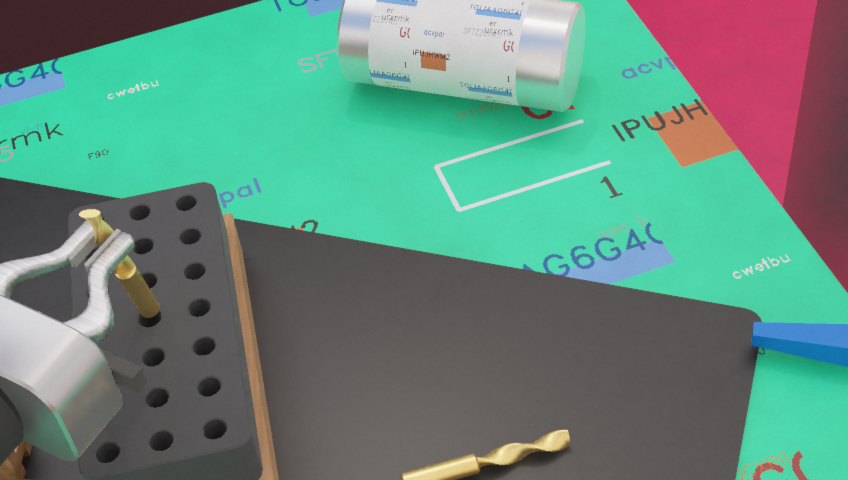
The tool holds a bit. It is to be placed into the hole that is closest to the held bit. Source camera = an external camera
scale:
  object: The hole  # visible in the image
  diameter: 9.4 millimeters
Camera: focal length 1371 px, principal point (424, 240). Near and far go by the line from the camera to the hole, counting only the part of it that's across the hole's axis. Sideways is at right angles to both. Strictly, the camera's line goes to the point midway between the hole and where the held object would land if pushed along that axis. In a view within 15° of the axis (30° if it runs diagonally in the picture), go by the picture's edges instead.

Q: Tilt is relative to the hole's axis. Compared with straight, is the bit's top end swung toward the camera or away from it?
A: The top end is swung toward the camera.

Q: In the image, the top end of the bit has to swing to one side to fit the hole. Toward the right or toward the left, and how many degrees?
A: Toward the right, 7°

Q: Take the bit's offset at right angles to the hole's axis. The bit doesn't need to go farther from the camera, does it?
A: No, it doesn't.

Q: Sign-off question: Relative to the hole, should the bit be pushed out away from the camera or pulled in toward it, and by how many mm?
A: In toward the camera, 3.3 mm

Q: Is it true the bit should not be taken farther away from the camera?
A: Yes

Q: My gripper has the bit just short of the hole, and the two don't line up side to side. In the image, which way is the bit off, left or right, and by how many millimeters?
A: Right, 1.5 mm

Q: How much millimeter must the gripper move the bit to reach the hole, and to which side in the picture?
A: 1.5 mm to the left

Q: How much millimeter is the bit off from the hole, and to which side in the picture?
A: 1.5 mm to the right
